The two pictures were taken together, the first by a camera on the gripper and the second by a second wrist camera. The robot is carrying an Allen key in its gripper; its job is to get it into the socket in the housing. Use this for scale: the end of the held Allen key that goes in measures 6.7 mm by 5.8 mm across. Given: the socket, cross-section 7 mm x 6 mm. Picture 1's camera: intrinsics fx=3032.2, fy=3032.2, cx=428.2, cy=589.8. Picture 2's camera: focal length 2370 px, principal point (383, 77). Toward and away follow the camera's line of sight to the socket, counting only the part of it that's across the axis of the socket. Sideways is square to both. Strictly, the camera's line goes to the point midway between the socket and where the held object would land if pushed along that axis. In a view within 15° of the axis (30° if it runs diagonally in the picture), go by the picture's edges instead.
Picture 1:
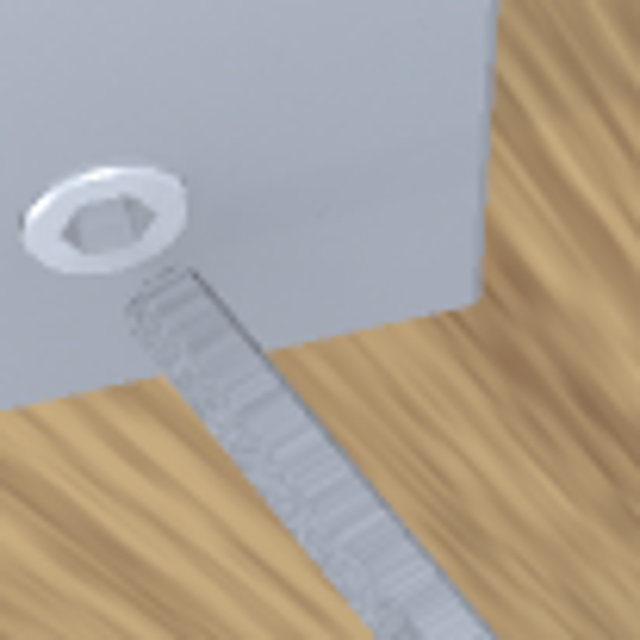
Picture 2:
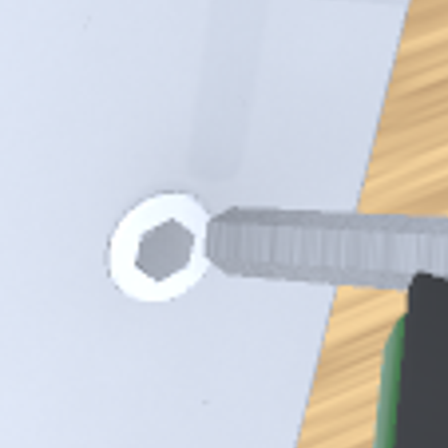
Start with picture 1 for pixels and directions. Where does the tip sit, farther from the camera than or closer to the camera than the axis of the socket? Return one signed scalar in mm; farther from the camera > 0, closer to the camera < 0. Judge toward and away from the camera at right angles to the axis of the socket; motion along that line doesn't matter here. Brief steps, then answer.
Picture 1: tip at (159, 295), socket at (108, 225)
Picture 2: tip at (227, 240), socket at (165, 250)
Let g be the gap along the axis, d the offset away from picture 1's camera, and s the offset to the right in picture 1
s ≈ 2.1 mm
In picture 1 it looks 5.6 mm out along the axis: 0.82 g + 0.58 d = 5.6
In picture 2 it looks -4.8 mm across the axis (down is positive): -0.65 d - 0.76 s = -4.8
Solving: g = 3.3 mm, d = 4.9 mm
Final answer: 4.9
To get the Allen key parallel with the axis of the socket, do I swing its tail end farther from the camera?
no
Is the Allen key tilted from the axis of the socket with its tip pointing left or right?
left
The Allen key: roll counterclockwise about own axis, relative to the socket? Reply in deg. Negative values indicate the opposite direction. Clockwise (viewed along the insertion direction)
-3
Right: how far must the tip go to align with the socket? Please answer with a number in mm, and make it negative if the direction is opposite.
-2.1
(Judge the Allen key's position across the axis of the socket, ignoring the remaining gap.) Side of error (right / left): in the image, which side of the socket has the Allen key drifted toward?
Right
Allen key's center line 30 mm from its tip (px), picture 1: (416, 612)
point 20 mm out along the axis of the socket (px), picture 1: (176, 468)
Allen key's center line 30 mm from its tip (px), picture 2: (410, 253)
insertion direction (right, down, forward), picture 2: [-0.51, -0.34, 0.79]
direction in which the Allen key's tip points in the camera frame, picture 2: [-0.59, 0.02, 0.81]
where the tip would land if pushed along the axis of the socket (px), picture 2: (213, 228)
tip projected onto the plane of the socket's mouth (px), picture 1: (148, 257)
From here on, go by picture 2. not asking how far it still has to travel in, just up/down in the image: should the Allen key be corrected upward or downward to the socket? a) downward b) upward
a
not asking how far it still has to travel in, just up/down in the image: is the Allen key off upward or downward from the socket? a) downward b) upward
b
